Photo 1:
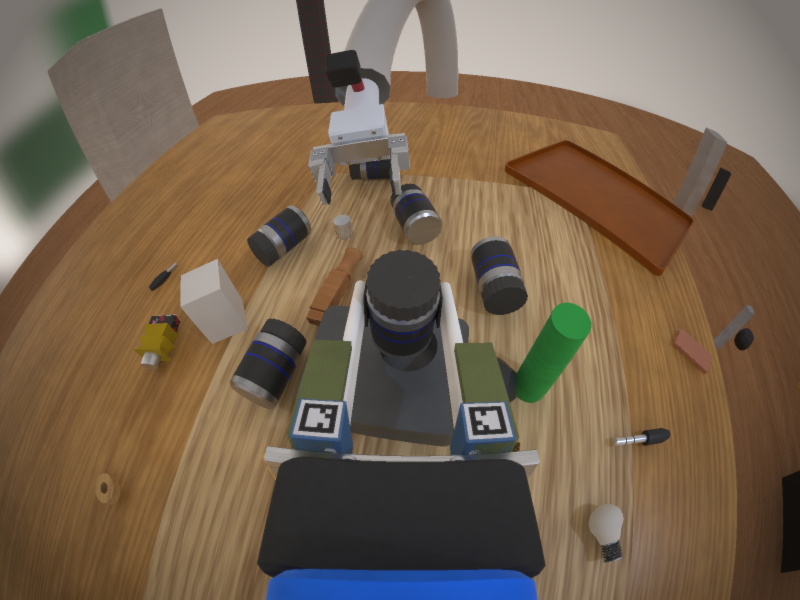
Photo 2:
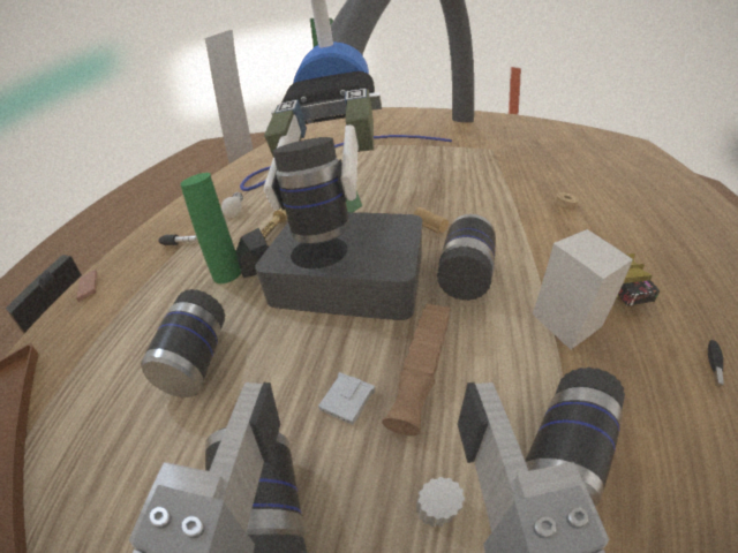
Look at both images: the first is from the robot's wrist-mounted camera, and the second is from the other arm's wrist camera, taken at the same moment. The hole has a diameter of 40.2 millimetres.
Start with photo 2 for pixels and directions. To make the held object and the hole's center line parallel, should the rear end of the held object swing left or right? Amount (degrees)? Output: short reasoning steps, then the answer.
Lower end at (321,231)
50 mm back along its center line: (305,159)
If it were straight, that would be at (309,160)
The difference has a component of 3.8 px left
At about 1.66 px/mm, that's 3.8 / 1.66 = 2.3 mm
Its rear end leans asin(2.3 / 50) = 3° that way, so its lower end points right
Answer: 3 deg right
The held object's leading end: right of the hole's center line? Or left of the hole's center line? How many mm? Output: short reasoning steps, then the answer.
Lower end at (321,231), hole at (319,251)
Gap along the axis ≈ 15.9 mm
Pushed straight in, it lands at (324,251)
Its miss has a component of 5.5 px right
Scale that way ≈ 1.44 px/mm
Offset = 5.5 / 1.44 = 3.8 mm
Answer: 3.8 mm right
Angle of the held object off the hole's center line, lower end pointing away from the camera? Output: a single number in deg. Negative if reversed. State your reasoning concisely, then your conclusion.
If it were straight, the held object would be seen about 61° from end-on
It's seen about 66° from end-on
Its rear end leans 66 - 61 = 5° away from the camera, so its lower end points towards the camera
Answer: -5
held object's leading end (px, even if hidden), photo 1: (401,332)
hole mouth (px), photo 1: (408,345)
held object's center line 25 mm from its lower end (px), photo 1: (402,313)
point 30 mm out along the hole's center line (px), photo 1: (406,320)
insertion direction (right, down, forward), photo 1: [0.05, 0.62, 0.78]
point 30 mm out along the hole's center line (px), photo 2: (312,213)
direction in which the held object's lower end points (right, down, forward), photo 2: [0.13, 0.83, 0.54]
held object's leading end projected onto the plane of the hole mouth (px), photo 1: (402,345)
